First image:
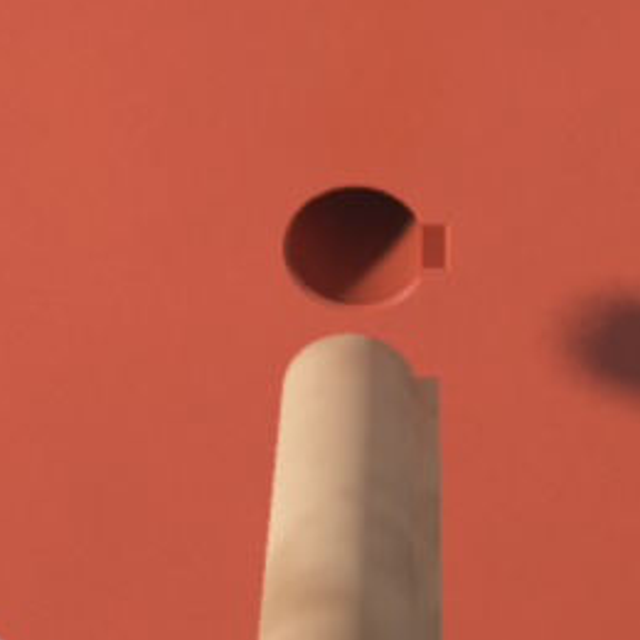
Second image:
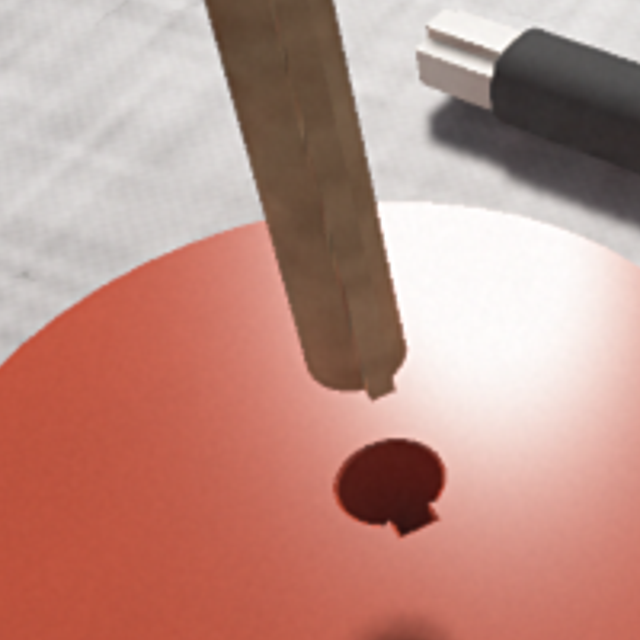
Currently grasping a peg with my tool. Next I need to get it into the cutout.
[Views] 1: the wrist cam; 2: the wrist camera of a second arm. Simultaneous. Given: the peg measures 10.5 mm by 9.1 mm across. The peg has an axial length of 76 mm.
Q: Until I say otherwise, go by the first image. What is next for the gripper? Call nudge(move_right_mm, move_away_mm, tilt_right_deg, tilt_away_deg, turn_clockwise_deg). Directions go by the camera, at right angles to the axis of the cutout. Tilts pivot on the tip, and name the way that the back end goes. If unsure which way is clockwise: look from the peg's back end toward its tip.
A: nudge(0.0, -0.2, 0, 0, 0)

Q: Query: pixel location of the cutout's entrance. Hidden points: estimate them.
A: [357, 249]

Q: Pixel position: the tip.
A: [350, 390]

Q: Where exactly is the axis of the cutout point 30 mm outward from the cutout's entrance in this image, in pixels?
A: [344, 498]

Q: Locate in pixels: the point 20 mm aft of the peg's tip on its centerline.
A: [340, 584]

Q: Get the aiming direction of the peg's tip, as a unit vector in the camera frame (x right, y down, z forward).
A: [0.00, -0.41, 0.91]

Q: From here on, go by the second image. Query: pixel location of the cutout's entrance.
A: [390, 481]

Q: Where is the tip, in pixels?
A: [356, 354]

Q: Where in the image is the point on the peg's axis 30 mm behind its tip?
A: [289, 80]

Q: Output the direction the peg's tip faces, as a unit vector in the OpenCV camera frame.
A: [0.04, 0.68, 0.73]

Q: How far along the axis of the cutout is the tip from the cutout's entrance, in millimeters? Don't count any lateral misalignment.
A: 18 mm

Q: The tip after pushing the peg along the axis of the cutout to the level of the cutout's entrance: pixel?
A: [388, 482]

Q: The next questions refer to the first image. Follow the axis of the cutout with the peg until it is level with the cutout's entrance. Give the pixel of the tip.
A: [357, 252]
